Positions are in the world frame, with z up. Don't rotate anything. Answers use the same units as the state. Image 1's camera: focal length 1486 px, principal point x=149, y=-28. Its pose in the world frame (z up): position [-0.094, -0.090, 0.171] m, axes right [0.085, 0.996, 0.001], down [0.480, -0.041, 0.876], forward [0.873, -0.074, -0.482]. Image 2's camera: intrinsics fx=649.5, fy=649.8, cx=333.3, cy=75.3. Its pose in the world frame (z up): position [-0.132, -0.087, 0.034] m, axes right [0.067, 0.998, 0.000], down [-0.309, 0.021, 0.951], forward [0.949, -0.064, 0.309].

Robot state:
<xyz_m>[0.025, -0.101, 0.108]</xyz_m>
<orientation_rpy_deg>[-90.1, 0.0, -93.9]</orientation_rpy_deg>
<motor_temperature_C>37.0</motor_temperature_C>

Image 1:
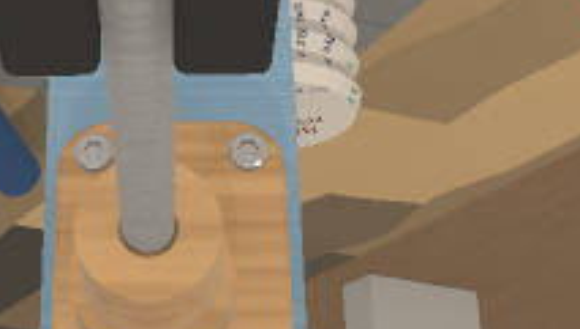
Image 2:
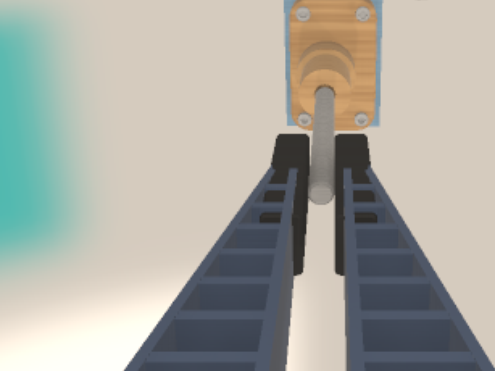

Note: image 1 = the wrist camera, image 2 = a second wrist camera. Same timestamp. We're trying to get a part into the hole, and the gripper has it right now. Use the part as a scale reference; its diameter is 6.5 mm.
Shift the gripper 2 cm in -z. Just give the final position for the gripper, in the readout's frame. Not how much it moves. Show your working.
Now at [0.025, -0.101, 0.108]
Move by [0.000, 0.000, -0.020]
x: 0.025 + 0.000 = 0.025
y: -0.101 + 0.000 = -0.101
z: 0.108 - 0.020 = 0.088
=> [0.025, -0.101, 0.088]

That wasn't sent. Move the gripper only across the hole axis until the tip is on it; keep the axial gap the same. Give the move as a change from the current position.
[0.000, 0.000, 0.000]
